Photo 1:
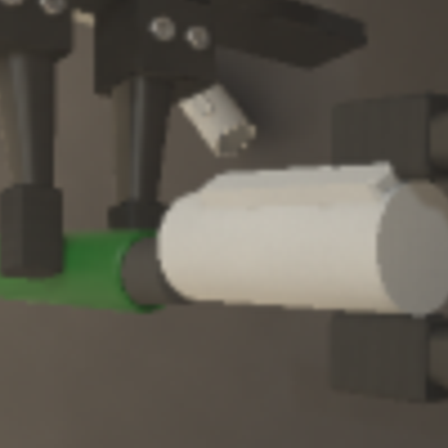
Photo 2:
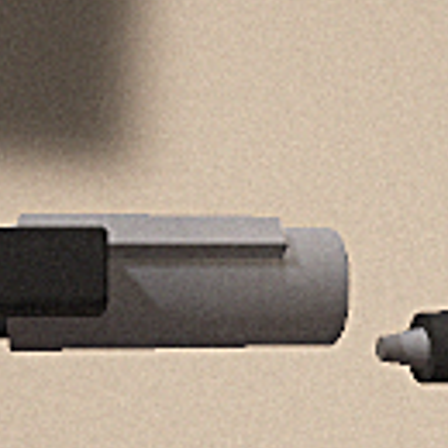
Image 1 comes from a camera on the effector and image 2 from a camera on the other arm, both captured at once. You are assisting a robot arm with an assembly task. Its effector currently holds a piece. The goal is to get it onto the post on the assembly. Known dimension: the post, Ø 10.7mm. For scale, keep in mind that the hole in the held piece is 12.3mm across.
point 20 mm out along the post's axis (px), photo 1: [302, 278]
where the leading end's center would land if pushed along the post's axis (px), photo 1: [166, 245]
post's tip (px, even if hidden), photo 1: [207, 274]
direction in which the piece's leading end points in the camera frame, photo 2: [0.94, -0.02, 0.33]
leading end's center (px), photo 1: [200, 245]
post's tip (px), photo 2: [380, 348]
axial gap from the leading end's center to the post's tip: 7.8 mm
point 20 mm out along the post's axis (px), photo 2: [230, 352]
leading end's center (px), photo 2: [331, 286]
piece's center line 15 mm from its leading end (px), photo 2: [212, 286]
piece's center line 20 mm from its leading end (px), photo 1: [301, 246]
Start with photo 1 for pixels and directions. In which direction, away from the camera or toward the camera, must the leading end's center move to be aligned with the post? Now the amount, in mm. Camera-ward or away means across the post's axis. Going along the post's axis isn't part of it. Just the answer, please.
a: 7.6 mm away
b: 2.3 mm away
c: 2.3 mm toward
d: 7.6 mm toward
a
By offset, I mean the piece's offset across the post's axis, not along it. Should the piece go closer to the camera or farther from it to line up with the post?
Farther
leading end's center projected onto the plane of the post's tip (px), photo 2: [389, 287]
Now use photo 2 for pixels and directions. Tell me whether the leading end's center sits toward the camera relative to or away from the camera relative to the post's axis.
toward
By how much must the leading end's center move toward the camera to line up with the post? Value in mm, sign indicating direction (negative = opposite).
-3.3
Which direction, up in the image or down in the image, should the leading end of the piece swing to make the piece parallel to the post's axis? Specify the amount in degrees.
0°
